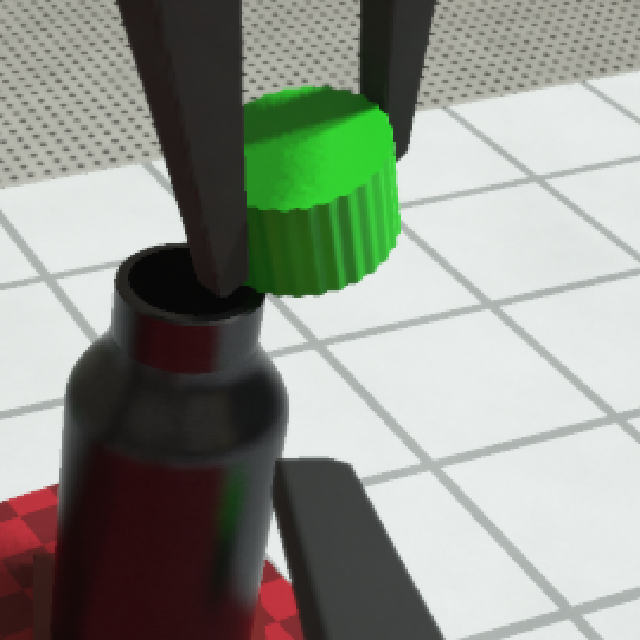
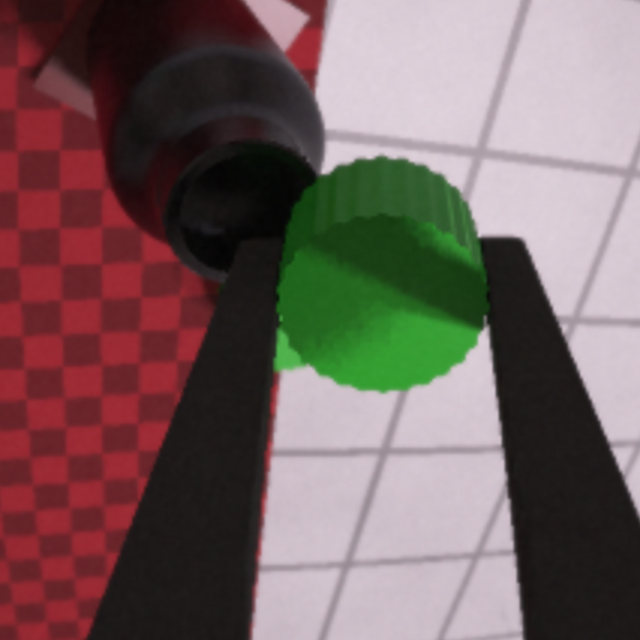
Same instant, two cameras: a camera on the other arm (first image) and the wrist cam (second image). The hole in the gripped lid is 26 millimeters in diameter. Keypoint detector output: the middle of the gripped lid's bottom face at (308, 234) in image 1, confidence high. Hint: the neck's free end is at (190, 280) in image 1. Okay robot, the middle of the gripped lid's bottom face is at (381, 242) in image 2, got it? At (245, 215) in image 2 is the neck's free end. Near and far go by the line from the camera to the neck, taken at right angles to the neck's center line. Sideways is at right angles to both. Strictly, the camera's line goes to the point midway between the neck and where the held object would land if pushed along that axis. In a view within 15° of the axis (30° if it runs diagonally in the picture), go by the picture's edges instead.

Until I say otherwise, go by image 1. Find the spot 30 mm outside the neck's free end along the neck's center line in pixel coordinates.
(210, 113)
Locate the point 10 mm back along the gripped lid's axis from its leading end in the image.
(301, 188)
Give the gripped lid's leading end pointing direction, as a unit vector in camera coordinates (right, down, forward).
[0.26, 0.62, 0.74]
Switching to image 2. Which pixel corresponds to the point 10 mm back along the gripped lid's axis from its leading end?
(382, 276)
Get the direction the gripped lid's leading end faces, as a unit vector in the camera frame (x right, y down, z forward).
[0.00, -0.50, 0.86]
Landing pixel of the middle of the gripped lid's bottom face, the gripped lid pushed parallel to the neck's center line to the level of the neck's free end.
(372, 228)
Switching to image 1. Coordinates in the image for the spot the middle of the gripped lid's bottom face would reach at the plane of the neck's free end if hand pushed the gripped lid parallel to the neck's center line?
(304, 258)
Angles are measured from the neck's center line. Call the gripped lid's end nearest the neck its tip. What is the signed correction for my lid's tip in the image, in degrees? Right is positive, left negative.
-13°
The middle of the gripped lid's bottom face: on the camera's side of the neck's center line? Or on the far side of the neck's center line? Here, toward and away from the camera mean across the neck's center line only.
far side
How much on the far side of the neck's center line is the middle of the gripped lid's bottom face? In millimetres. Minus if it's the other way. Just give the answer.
10.9
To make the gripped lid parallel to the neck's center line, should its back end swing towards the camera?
no
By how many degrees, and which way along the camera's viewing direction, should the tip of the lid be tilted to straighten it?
13° toward the camera
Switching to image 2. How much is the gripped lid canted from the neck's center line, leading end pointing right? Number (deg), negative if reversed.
16
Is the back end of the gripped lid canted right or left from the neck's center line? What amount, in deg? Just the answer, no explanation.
16 degrees left
